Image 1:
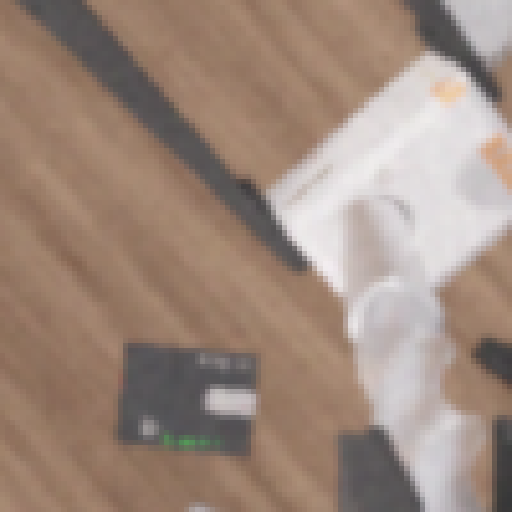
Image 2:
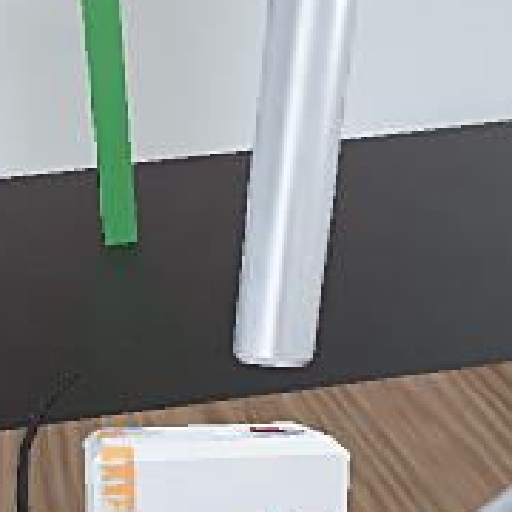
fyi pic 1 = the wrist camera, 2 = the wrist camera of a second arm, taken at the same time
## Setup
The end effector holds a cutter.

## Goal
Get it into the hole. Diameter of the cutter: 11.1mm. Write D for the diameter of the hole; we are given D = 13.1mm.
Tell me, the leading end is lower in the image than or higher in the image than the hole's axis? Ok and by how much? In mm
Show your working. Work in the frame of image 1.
Leading end at (370, 231), hole at (379, 237)
Gap along the axis ≈ 10.0 mm
Pushed straight in, it lands at (359, 218)
Its miss has a component of 19.9 px toward the top of the picture
Scale that way ≈ 6.48 px/mm
Offset = 19.9 / 6.48 = 3.1 mm
Final answer: Higher, 3.1 mm
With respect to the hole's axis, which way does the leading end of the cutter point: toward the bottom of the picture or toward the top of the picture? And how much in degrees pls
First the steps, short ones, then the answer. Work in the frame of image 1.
Leading end at (370, 231)
50 mm back along its center line: (396, 322)
If it were straight, that would be at (437, 318)
The difference has a component of 3.4 px toward the bottom of the picture
At about 8.18 px/mm, that's 3.4 / 8.18 = 0.4 mm
Its back end leans asin(0.4 / 50) = 0° that way
Final answer: 0°
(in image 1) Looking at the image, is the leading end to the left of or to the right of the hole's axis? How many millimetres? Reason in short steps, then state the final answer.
Leading end at (370, 231), hole at (379, 237)
Gap along the axis ≈ 10.0 mm
Pushed straight in, it lands at (359, 218)
Its miss has a component of 20.4 px left
Scale that way ≈ 6.4 px/mm
Offset = 20.4 / 6.4 = 3.2 mm
Final answer: Left, 3.2 mm
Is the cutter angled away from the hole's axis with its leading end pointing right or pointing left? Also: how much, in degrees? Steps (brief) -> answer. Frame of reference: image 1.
Leading end at (370, 231)
50 mm back along its center line: (396, 322)
If it were straight, that would be at (437, 318)
The difference has a component of 40.7 px left
At about 8.23 px/mm, that's 40.7 / 8.23 = 4.9 mm
Its back end leans asin(4.9 / 50) = 6° that way, so its leading end points right
Final answer: Right, 6°
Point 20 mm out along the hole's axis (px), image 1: (402, 266)
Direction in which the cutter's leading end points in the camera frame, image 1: [-0.03, -0.41, 0.91]
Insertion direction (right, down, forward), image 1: [-0.13, -0.40, 0.91]
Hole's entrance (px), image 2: (259, 432)
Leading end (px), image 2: (271, 363)
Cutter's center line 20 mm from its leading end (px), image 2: (289, 207)
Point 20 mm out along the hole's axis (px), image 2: (262, 289)
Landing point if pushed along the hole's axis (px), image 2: (270, 435)
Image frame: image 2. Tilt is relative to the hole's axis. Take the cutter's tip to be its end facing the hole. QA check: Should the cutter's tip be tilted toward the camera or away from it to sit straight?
The tip should be tilted 2° toward the camera.
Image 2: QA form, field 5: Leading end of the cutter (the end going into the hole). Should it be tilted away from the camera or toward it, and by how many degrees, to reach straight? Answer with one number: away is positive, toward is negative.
-2°
